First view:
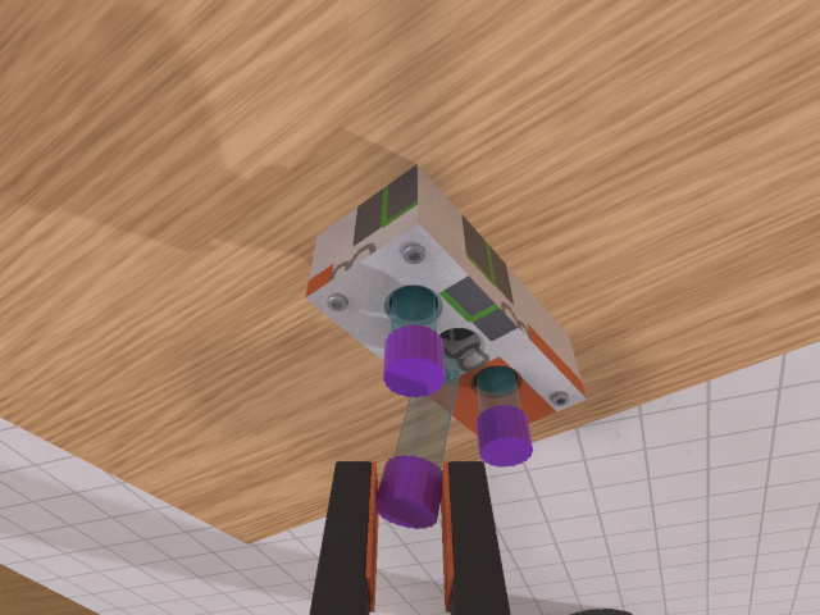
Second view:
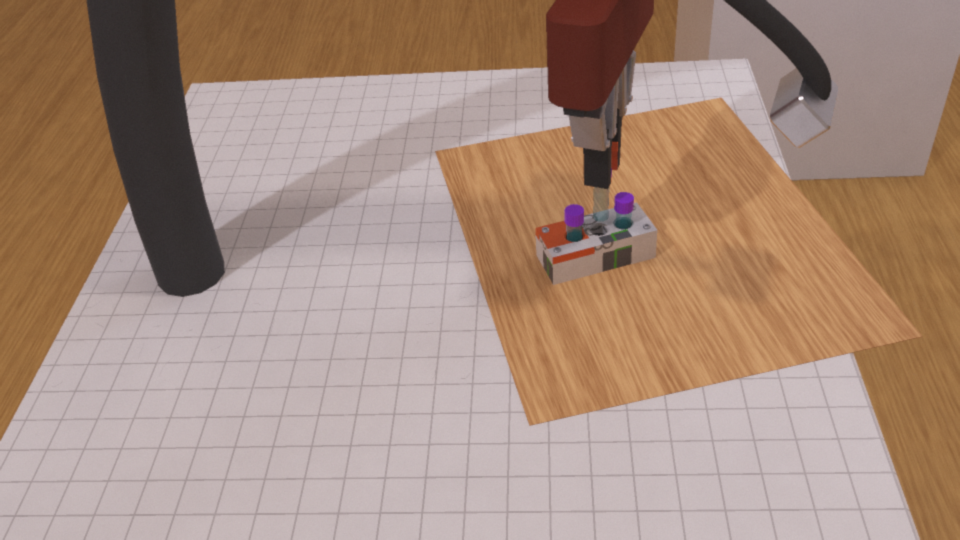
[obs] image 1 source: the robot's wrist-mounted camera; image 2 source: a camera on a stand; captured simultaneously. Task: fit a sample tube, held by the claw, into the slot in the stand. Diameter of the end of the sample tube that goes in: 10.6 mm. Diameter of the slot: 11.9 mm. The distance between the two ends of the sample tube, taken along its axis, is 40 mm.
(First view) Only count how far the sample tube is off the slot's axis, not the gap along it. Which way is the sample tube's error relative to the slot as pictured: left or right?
Left

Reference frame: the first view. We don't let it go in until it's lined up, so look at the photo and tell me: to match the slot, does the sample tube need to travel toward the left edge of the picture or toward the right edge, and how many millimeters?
Toward the right edge, 5 mm

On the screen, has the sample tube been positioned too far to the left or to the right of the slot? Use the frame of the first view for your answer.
It has been positioned too far to the left.

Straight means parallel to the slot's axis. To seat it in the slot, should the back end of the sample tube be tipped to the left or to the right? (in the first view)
right

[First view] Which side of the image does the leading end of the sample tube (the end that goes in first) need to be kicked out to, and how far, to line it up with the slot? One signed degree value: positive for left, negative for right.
13°
